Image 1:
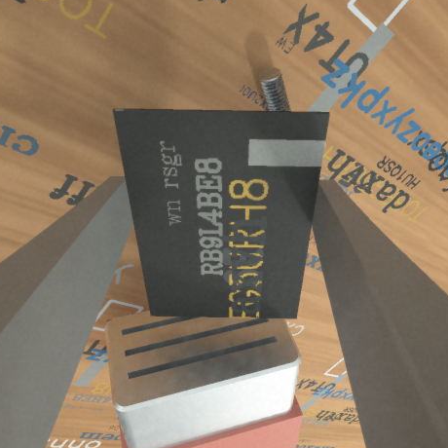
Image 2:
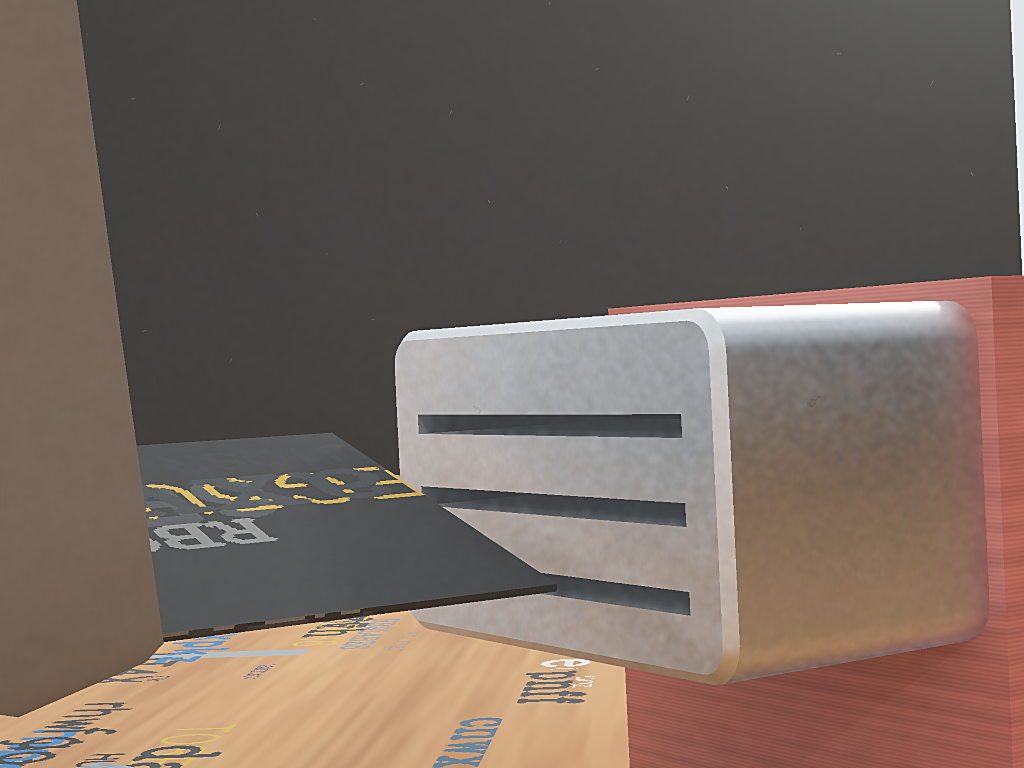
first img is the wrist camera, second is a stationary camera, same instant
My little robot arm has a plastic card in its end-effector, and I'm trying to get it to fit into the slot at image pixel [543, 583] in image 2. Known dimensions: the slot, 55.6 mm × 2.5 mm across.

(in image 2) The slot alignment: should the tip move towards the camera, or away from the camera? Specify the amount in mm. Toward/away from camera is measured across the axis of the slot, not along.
towards, 8.5 mm
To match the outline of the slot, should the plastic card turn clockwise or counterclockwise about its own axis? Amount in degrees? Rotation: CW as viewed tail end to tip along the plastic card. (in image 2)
counterclockwise, 17 degrees
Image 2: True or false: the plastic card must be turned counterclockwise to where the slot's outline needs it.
True
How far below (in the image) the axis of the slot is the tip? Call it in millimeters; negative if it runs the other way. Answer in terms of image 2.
-10.8
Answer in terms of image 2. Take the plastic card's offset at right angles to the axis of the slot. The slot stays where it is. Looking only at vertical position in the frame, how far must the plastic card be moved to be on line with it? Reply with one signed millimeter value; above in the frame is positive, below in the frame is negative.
-10.8 mm
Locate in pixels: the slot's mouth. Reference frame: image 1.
(193, 316)
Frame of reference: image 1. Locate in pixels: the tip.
(223, 316)
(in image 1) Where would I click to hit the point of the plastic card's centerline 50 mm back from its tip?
(222, 217)
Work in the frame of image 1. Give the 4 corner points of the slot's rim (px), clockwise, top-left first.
(121, 329), (259, 298), (261, 302), (122, 335)
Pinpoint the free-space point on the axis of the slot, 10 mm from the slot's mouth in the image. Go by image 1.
(192, 300)
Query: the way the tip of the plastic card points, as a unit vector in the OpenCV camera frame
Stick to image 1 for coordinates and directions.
[-0.01, 0.73, 0.68]
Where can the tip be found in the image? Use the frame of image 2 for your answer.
(434, 504)
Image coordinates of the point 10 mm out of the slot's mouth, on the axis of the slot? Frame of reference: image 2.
(471, 592)
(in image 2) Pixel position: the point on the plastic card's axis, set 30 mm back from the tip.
(201, 525)
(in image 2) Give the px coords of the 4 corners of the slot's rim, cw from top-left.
(424, 557), (689, 592), (690, 615), (425, 576)
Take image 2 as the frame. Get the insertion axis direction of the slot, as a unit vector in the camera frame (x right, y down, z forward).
[0.84, -0.05, 0.54]
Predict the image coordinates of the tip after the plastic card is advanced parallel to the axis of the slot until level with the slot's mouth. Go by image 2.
(495, 498)
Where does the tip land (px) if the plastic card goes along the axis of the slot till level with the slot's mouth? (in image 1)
(223, 330)
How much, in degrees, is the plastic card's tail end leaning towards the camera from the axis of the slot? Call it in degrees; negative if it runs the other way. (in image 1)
0
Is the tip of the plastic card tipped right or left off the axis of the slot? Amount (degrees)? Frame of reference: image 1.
0 degrees
